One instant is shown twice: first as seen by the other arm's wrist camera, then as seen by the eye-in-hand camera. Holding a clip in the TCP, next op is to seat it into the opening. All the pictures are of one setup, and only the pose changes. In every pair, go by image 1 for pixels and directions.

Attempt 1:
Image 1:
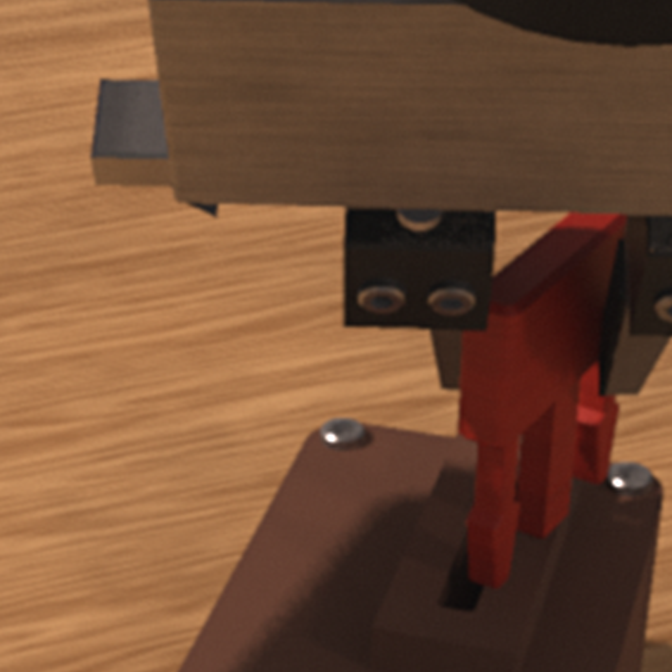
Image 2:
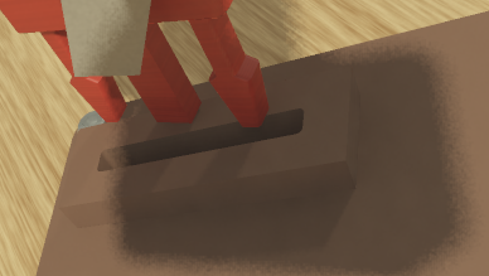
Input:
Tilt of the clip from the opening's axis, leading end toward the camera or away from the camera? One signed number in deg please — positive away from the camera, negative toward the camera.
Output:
0
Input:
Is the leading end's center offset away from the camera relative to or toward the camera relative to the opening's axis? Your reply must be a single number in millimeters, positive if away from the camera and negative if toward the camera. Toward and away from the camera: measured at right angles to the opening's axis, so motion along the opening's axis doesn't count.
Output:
2.2
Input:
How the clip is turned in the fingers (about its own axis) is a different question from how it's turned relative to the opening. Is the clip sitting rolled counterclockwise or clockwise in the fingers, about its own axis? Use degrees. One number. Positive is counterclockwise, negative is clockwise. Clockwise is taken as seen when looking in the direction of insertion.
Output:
-30
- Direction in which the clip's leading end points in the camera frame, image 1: [0.01, 0.81, 0.59]

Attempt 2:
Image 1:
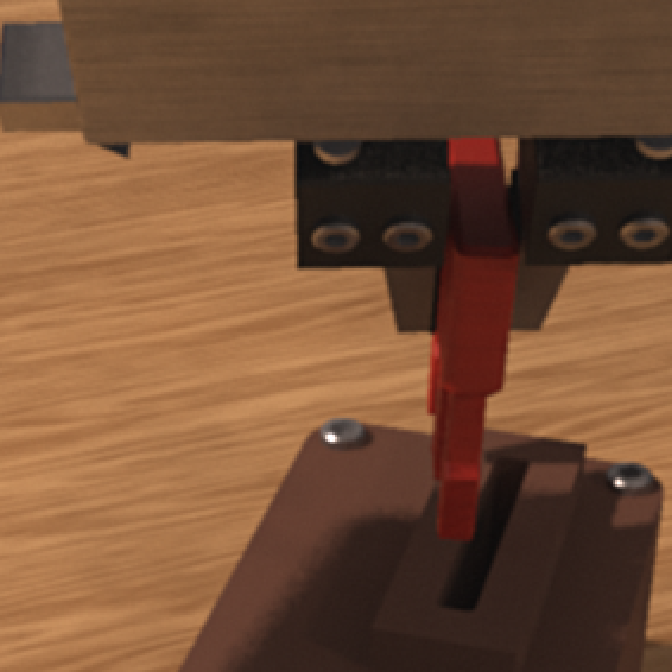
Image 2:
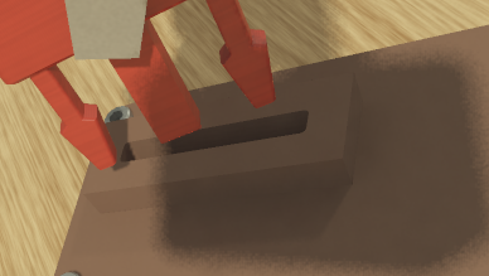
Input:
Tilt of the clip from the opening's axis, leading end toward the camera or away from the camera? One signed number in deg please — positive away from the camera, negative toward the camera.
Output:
0
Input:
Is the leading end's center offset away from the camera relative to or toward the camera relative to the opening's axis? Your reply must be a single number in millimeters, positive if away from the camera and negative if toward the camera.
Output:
1.0
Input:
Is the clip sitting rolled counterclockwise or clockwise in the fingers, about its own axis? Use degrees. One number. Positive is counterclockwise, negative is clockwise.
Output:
0
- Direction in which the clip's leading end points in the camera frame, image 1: [-0.02, 0.80, 0.60]

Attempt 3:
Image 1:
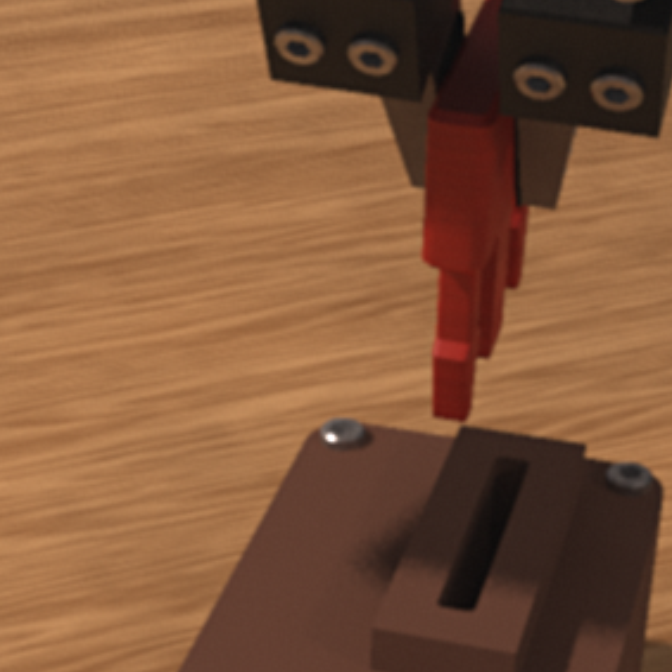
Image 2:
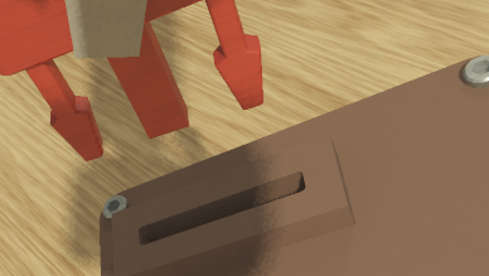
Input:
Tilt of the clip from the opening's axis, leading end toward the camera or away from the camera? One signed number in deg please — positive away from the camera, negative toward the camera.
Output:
6
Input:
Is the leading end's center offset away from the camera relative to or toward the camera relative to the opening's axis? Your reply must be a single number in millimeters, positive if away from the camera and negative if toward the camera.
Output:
-2.1
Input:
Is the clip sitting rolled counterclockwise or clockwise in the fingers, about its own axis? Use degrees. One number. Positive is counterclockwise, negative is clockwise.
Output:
0
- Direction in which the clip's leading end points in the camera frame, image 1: [0.02, 0.74, 0.67]

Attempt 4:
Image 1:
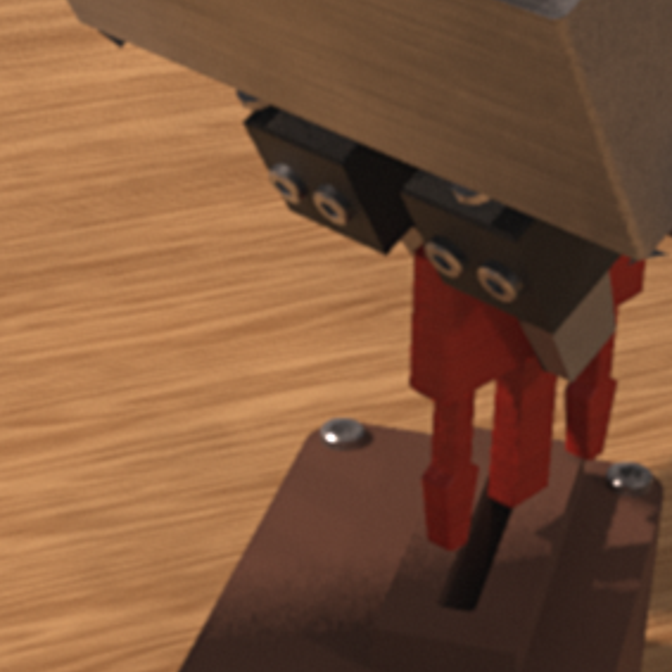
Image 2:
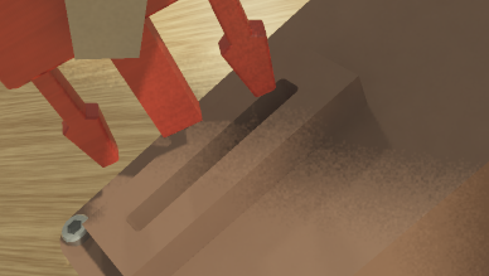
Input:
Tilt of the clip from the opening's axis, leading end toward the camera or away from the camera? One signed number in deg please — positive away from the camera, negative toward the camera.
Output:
0
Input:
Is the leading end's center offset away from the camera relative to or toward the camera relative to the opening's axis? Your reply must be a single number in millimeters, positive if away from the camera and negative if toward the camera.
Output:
-0.6
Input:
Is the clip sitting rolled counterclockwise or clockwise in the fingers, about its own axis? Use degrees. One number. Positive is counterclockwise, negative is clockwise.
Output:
3
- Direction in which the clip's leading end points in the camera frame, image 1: [0.01, 0.81, 0.59]

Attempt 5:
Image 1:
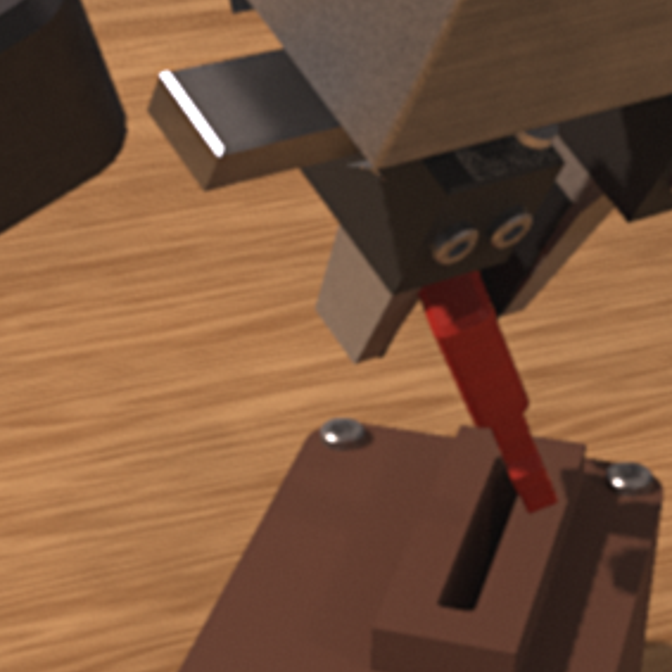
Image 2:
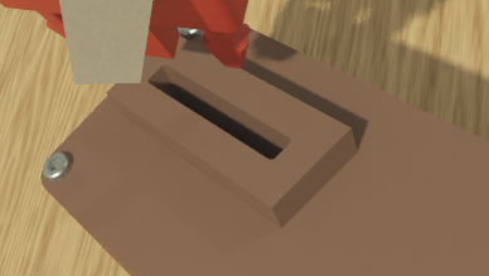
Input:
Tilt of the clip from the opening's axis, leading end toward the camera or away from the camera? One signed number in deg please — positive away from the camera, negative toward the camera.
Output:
22
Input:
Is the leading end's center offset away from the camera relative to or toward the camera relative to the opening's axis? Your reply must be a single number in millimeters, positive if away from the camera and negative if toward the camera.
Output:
10.0
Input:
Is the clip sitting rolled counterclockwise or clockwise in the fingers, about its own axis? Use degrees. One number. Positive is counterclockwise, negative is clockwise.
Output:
-27
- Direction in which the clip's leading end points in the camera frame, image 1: [0.35, 0.53, 0.77]

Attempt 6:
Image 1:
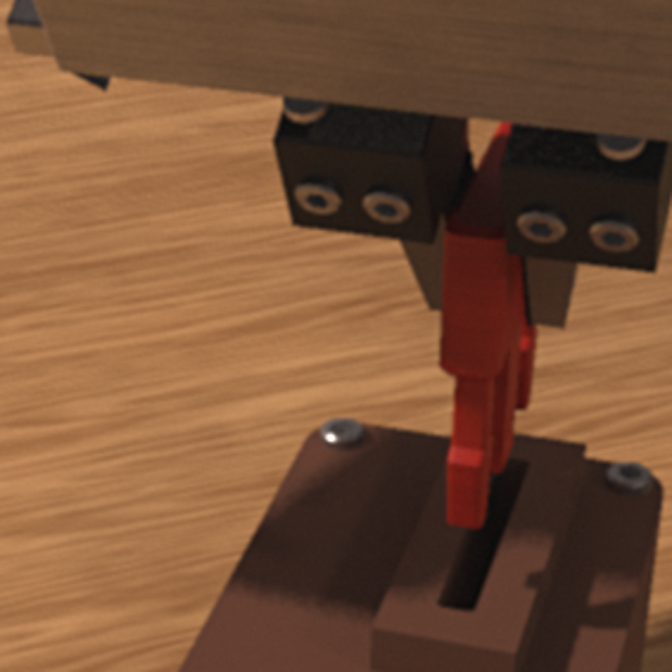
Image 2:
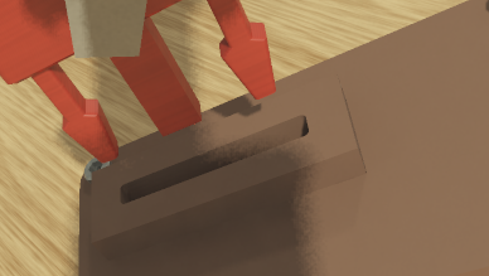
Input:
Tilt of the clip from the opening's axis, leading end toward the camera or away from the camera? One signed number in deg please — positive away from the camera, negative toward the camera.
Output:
0
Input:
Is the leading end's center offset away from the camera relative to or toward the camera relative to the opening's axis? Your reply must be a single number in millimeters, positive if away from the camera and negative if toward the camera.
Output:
0.0
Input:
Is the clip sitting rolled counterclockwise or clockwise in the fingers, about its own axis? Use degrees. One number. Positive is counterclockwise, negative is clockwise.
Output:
0
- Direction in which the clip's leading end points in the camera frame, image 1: [0.01, 0.81, 0.59]
